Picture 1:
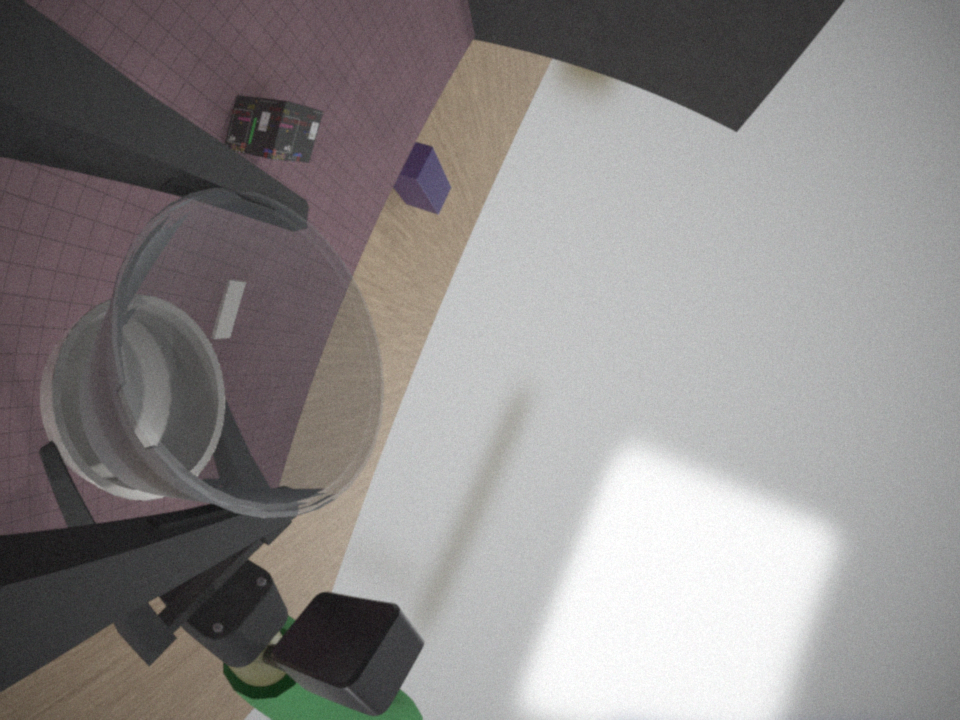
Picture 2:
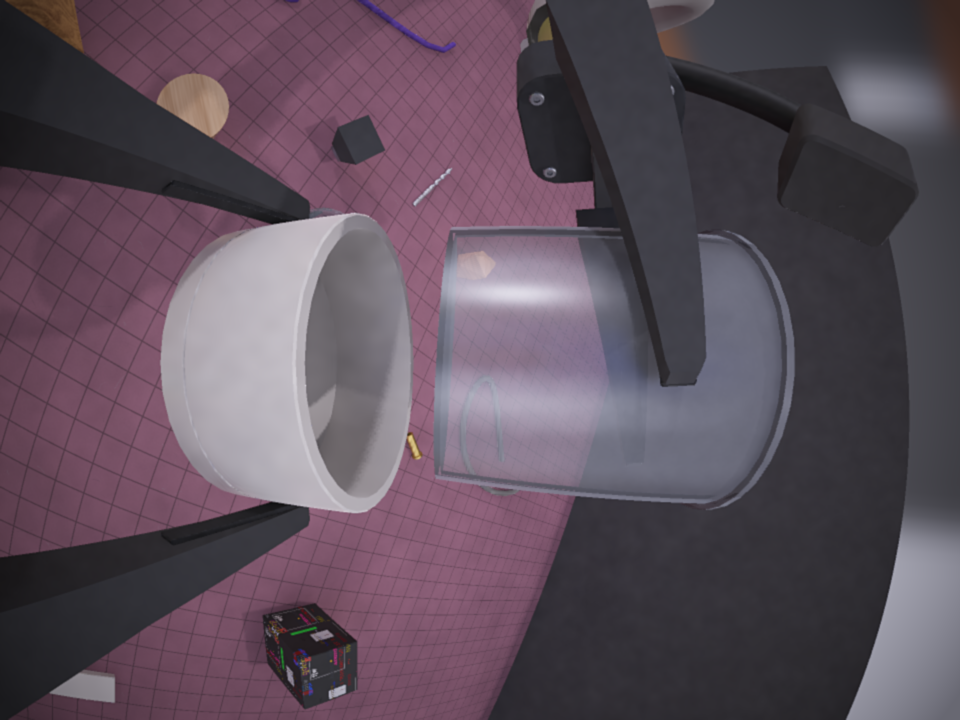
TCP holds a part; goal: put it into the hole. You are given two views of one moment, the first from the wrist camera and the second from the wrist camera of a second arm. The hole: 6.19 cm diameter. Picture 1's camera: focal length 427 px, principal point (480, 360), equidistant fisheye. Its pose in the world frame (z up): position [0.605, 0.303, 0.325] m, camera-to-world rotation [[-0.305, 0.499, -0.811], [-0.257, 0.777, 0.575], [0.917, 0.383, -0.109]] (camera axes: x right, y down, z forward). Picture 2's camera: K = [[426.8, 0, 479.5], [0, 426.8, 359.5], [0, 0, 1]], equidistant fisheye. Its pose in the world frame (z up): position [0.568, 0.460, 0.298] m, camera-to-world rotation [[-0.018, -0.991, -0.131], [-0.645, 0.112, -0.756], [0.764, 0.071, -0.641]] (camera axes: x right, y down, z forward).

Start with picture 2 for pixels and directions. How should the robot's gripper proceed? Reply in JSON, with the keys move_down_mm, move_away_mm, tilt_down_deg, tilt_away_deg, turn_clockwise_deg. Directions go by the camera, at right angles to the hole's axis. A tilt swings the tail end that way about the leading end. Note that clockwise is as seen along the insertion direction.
{"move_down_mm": 2.2, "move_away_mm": 2.0, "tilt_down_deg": -4, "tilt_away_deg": -9, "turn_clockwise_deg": 0}
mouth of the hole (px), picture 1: (145, 396)
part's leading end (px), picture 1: (161, 403)
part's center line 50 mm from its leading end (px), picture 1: (243, 356)
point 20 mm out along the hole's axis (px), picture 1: (167, 394)
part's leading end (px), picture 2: (444, 353)
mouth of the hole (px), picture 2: (372, 363)
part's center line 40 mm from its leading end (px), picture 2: (621, 364)
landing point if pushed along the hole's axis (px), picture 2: (369, 353)
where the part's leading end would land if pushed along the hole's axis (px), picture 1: (142, 405)
